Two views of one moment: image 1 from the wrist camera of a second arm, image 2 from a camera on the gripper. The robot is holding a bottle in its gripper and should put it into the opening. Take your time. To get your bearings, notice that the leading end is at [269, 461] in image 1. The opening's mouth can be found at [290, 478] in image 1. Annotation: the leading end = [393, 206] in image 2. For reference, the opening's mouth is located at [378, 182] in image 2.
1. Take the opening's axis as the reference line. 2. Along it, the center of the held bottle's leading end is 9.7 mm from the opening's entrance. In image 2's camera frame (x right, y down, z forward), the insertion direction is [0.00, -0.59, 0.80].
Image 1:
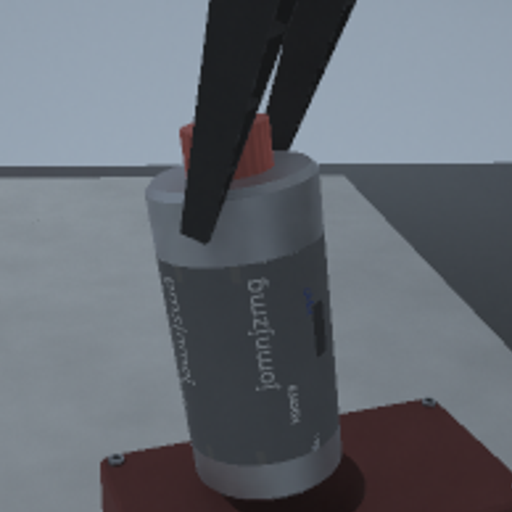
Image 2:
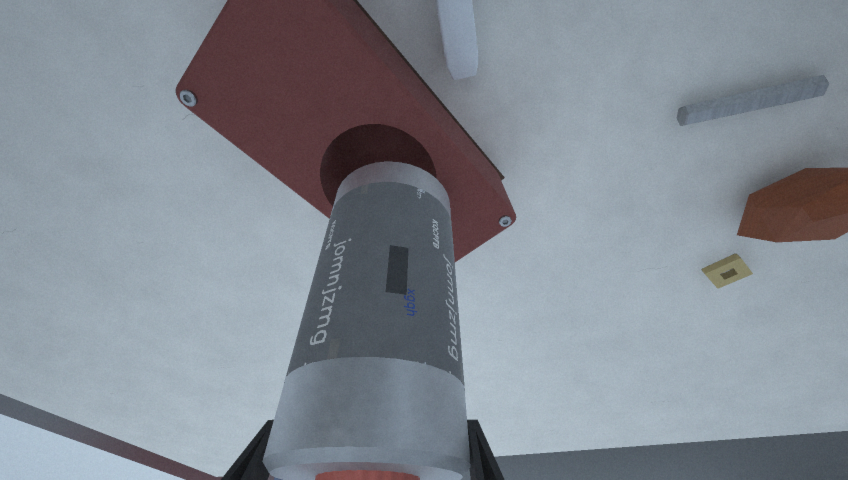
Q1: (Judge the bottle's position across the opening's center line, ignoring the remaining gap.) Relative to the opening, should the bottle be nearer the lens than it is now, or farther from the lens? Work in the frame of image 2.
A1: Nearer
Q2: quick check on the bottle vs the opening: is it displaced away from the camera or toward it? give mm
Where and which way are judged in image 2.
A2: away from the camera, 4.3 mm
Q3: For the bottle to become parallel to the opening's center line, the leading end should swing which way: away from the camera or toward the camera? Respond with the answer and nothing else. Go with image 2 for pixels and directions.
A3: Away
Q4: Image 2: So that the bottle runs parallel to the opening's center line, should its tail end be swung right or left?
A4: Left
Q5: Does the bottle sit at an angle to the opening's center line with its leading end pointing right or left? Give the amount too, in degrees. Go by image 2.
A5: 2 degrees left
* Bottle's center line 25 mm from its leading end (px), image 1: [259, 392]
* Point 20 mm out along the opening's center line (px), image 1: [296, 428]
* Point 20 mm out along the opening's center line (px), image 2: [373, 206]
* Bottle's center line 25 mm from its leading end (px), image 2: [389, 252]
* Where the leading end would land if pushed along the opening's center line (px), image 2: [395, 195]
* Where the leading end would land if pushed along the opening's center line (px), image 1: [266, 485]
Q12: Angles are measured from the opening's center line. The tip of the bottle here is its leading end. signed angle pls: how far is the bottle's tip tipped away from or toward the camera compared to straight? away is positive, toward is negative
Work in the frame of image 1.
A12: -3°
